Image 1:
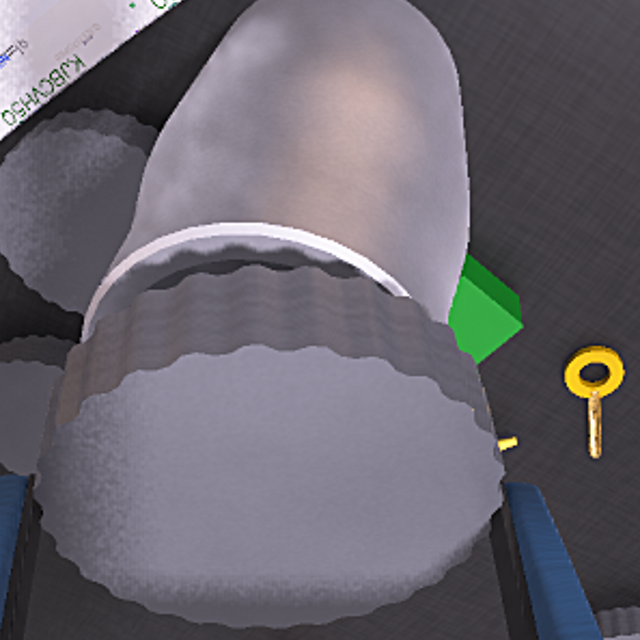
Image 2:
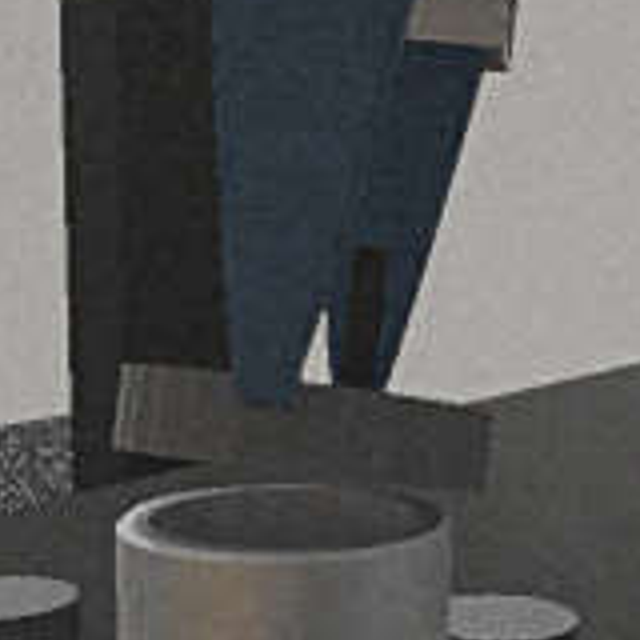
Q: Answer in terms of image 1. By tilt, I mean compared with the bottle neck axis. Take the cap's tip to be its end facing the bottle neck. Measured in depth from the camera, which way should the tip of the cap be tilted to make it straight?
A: Away from the camera

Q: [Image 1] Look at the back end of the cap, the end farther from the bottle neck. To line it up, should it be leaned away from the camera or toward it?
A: Toward it

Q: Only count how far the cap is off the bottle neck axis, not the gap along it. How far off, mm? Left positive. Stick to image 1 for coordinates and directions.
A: -2.8 mm

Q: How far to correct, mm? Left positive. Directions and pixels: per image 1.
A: 2.8 mm

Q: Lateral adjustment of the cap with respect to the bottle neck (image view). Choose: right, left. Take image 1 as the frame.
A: Left

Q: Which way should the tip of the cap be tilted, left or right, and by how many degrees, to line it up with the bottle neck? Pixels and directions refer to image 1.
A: Right, 11 degrees

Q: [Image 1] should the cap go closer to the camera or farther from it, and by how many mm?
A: closer to the camera, 1.4 mm
